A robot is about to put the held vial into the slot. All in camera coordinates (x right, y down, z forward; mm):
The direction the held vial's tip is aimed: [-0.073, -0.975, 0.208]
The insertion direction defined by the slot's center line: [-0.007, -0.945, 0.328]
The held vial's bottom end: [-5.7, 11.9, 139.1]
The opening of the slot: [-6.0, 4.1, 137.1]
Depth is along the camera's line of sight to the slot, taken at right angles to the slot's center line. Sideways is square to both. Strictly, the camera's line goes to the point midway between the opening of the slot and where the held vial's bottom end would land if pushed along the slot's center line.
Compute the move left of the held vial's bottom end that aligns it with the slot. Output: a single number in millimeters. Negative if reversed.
+0.5
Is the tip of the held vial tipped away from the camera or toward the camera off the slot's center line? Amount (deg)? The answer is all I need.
Toward, 7°
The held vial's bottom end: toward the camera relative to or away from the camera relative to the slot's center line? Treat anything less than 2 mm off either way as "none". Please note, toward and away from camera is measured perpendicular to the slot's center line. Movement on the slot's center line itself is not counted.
Away
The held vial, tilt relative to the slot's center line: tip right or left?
Left
